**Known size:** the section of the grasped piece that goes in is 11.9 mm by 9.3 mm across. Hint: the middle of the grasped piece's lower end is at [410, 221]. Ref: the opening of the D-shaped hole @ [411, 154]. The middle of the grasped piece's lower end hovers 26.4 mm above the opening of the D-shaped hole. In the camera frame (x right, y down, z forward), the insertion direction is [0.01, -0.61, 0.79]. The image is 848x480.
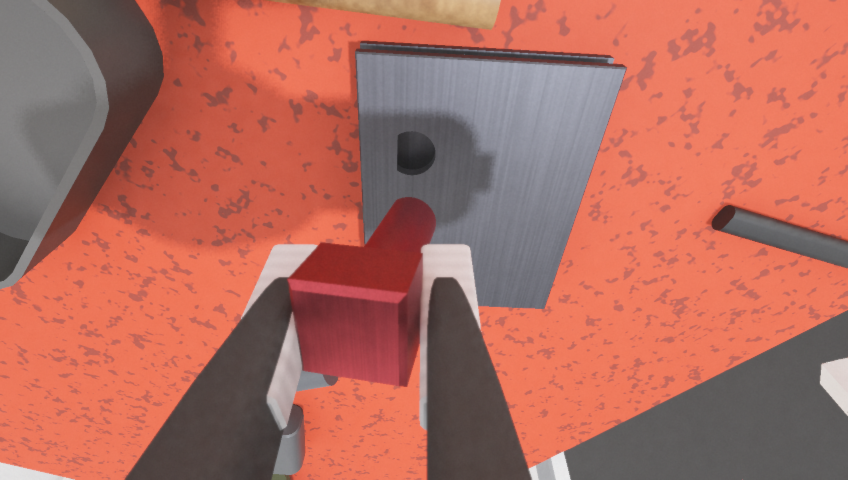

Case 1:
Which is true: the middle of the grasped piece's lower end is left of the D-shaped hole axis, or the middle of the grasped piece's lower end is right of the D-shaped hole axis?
right
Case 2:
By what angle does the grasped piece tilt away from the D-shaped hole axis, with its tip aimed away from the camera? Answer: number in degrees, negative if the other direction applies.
10
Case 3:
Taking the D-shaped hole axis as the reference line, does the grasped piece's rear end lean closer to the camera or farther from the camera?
closer
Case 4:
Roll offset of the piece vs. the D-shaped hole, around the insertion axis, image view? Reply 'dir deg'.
ccw 3
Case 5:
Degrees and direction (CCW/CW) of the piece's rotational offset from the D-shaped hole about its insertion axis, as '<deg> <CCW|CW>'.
3 CCW
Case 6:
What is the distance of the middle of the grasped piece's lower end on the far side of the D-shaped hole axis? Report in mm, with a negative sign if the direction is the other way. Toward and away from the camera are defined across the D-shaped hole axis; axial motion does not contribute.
4.0
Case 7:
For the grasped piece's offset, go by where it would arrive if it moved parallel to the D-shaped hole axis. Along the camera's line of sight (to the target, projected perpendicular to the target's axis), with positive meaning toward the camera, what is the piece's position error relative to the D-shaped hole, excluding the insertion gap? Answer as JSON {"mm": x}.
{"mm": -4.0}
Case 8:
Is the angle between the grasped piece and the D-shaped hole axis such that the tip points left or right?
right
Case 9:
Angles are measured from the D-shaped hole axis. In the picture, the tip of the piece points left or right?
right
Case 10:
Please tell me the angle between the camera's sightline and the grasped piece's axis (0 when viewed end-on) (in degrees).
27°
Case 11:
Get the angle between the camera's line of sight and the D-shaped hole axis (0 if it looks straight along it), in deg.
26°
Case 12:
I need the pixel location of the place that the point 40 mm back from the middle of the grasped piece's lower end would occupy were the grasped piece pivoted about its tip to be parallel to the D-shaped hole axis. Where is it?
[400, 374]
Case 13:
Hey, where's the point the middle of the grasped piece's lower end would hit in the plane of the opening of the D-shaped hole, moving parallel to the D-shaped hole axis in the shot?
[413, 167]
